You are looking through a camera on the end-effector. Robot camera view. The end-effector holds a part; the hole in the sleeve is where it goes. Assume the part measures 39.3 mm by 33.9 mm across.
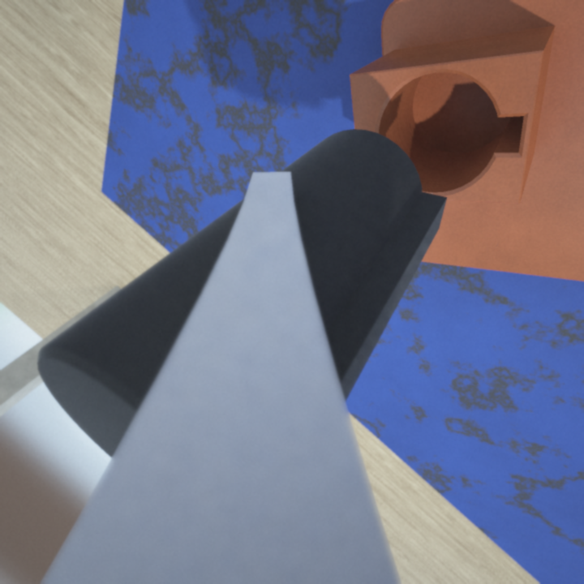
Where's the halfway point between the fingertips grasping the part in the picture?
x=278, y=269
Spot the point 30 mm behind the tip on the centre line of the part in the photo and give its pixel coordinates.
x=308, y=248
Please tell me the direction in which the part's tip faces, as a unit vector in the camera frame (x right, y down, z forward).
[0.50, -0.58, 0.65]
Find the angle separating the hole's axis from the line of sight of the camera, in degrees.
22 degrees
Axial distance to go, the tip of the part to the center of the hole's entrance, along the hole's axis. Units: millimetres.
28.3 mm
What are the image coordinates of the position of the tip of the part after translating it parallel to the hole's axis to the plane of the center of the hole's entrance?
x=394, y=155
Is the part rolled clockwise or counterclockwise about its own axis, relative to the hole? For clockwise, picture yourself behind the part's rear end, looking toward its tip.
Clockwise
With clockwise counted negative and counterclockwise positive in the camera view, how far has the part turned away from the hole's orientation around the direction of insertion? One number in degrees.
-11°
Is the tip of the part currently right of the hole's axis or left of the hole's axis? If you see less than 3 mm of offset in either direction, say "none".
Left
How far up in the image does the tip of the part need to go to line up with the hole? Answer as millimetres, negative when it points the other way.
+7.3
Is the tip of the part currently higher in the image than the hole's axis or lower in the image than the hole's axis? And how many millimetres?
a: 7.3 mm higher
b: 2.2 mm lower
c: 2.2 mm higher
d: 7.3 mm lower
d
